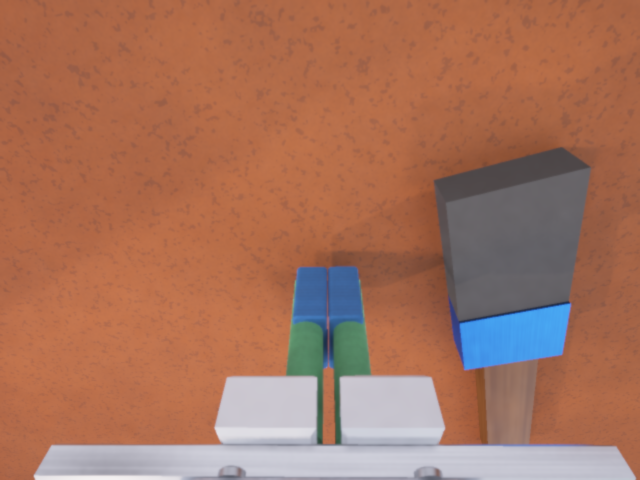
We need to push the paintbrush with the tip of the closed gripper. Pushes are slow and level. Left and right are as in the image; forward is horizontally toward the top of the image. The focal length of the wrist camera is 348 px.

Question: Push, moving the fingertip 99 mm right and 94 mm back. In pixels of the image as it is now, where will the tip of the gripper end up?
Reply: (534, 436)

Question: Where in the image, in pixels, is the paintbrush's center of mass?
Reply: (504, 348)

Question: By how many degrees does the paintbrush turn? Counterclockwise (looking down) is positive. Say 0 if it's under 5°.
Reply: 15
